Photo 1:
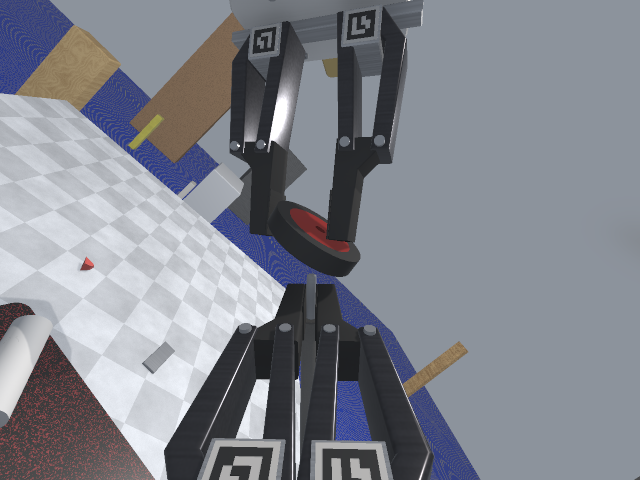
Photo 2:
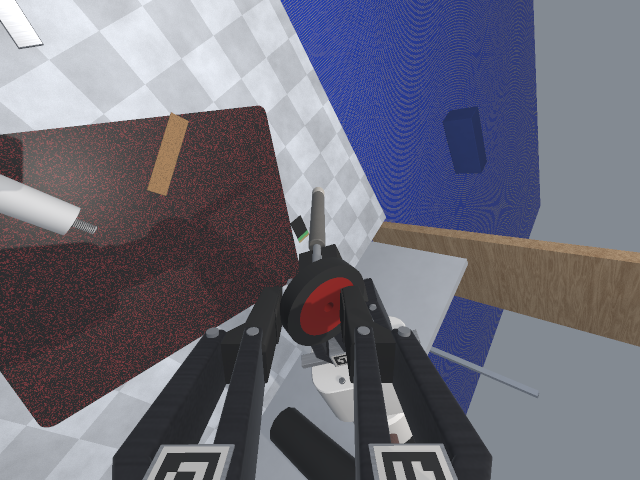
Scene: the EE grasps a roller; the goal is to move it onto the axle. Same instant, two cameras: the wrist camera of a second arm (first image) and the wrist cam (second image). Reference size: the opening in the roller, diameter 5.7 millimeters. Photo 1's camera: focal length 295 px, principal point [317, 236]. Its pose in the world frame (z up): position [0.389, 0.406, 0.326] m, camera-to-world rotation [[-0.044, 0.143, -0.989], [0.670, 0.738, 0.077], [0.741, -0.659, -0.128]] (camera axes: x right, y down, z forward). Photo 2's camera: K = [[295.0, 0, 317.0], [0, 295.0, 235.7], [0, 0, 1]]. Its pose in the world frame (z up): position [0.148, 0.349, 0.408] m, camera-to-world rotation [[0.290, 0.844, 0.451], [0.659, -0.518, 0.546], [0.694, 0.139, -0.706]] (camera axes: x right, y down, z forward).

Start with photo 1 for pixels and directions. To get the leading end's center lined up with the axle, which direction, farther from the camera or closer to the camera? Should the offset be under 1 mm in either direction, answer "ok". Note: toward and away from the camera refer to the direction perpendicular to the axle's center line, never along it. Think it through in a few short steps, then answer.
Photo 1: leading end at [309, 245], axle at [311, 274]
Photo 2: leading end at [318, 296], axle at [316, 268]
Let g be the gap along the axis, d the offset away from photo 1's camera, and s the offset to the right in photo 1
s ≈ -1.2 mm
In photo 1 it looks 14.3 mm out along the axis: 0.96 g + 0.27 d = 14.3
In photo 2 it looks 14.9 mm out along the axis: 0.57 g - 0.76 d - 0.31 s = 14.9
Solving: g = 16.7 mm, d = -6.6 mm
Answer: farther
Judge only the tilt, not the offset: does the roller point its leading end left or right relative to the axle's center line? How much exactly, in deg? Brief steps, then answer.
Leading end at [309, 245]
10 mm back along its center line: [320, 228]
If it were straight, that would be at [309, 224]
The difference has a component of 11.0 px right
At about 2.07 px/mm, that's 11.0 / 2.07 = 5.3 mm
Its rear end leans asin(5.3 / 10) = 32° that way, so its leading end points left
Answer: left, 32 degrees
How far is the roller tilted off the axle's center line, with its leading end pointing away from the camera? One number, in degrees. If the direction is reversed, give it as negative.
13
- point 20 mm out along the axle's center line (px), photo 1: [312, 236]
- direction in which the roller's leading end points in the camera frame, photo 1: [-0.55, 0.78, 0.30]
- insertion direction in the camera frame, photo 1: [-0.01, 0.99, 0.14]
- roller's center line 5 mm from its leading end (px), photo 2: [323, 301]
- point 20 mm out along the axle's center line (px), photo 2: [315, 290]
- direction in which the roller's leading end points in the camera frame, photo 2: [-0.56, -0.39, 0.73]
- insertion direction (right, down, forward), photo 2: [0.01, -0.47, 0.88]
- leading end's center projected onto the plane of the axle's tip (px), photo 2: [318, 277]
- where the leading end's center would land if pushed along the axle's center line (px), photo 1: [309, 277]
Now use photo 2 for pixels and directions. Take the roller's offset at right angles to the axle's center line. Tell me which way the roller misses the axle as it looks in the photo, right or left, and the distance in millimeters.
Right, 1.3 millimeters
